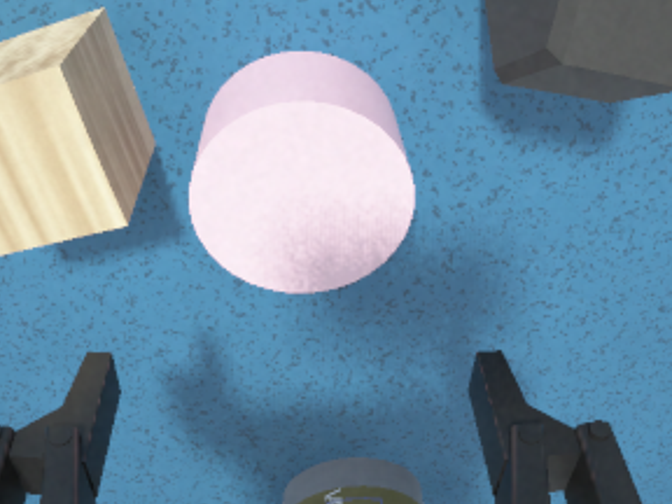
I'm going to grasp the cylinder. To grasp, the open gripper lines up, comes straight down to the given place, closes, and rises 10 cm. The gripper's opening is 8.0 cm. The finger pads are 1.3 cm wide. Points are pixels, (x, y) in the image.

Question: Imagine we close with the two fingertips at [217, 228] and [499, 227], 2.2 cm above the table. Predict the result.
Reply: A finger hits the cylinder on the way in.
